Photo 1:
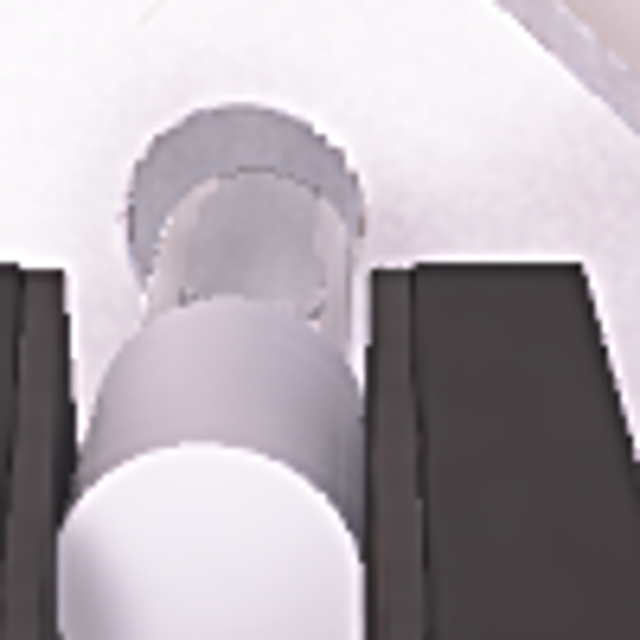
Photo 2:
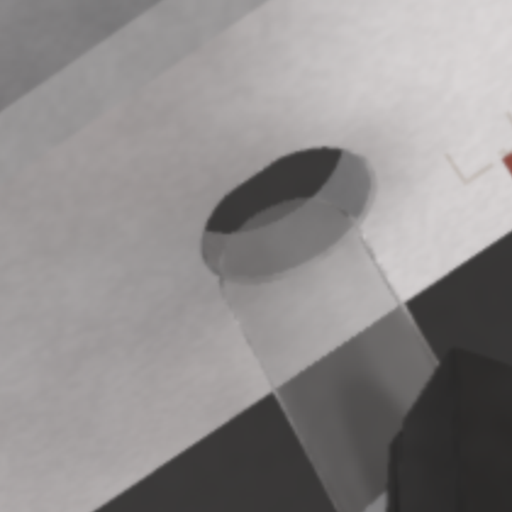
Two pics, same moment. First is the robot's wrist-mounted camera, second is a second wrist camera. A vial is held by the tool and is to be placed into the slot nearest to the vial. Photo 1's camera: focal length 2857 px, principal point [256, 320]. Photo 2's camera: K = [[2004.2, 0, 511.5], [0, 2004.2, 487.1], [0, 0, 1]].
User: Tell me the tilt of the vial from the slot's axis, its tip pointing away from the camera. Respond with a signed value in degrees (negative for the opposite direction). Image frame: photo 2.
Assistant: 2
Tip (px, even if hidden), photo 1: [256, 256]
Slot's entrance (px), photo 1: [243, 222]
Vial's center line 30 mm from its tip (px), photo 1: [215, 527]
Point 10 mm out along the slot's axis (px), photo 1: [234, 287]
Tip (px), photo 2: [283, 247]
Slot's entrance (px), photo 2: [290, 217]
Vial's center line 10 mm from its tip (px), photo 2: [353, 373]
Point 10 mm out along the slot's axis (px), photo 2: [364, 341]
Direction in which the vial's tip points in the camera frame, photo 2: [-0.45, -0.77, 0.45]
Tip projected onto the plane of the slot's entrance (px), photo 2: [270, 226]
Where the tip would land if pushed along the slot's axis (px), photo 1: [258, 245]
